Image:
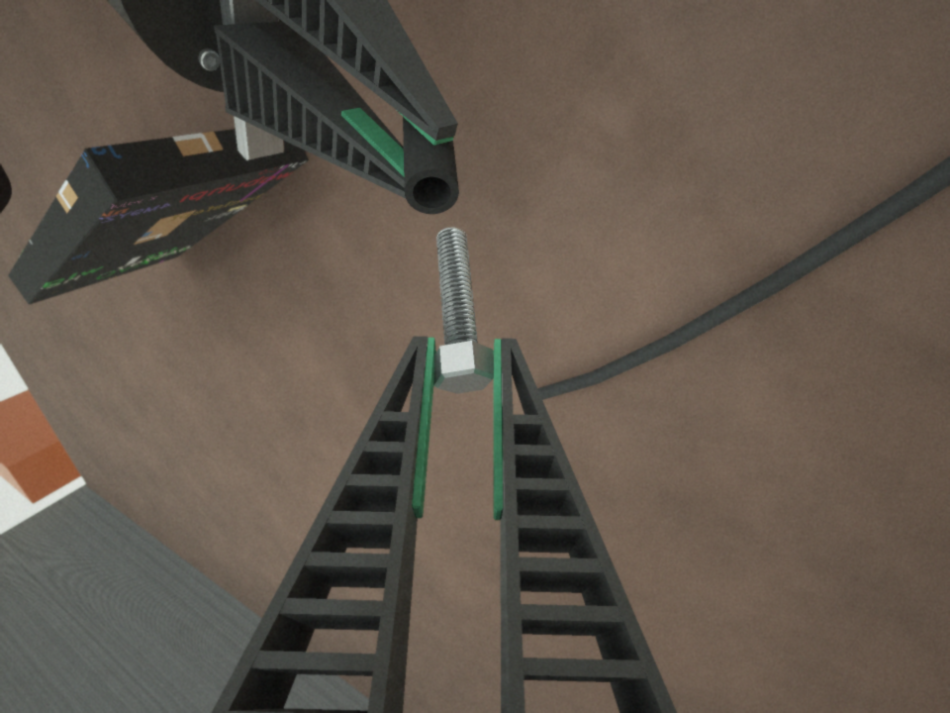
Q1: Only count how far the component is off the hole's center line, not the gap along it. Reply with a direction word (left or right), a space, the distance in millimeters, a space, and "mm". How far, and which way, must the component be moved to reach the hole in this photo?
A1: left 3.1 mm
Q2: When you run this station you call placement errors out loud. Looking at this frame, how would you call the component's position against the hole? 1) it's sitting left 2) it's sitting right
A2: 2
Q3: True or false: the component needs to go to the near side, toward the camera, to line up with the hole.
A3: True
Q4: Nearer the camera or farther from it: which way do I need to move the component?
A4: Nearer the camera.
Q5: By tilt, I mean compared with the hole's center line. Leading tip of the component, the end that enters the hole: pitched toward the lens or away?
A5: Toward the lens
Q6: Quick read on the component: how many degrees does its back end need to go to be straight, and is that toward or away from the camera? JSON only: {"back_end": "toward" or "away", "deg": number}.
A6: {"back_end": "toward", "deg": 8}
